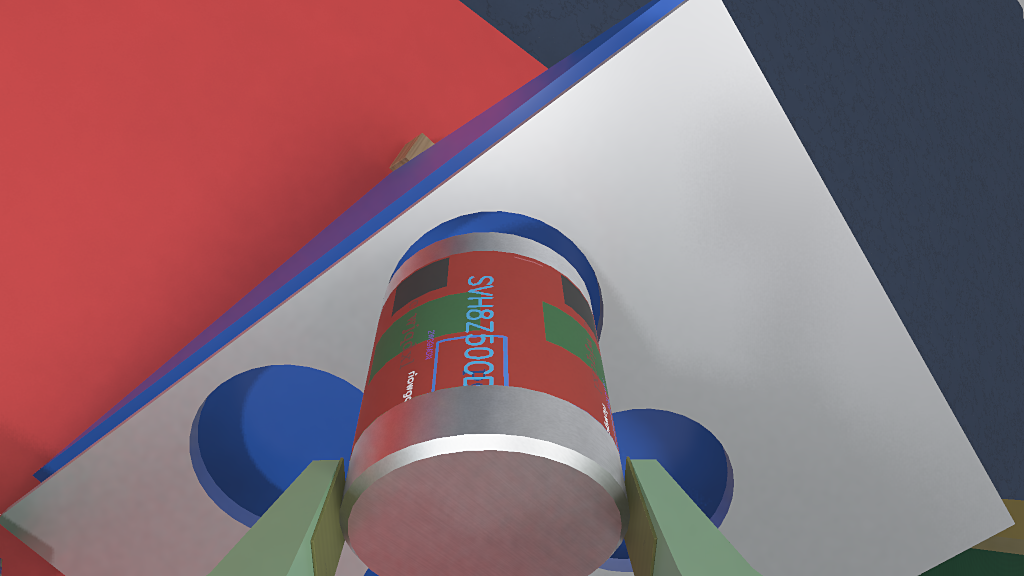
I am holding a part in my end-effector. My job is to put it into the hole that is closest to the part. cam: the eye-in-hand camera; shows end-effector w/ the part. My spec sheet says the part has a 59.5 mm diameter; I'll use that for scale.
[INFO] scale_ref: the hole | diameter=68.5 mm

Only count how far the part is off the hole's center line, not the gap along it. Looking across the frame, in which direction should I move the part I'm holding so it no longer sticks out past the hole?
To the right.

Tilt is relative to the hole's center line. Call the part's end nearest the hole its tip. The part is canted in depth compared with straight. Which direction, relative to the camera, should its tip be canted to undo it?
Away from the camera

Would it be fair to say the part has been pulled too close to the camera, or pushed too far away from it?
pulled

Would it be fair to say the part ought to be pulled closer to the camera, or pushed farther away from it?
pushed

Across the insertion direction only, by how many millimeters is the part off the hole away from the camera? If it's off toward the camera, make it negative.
-6.9 mm
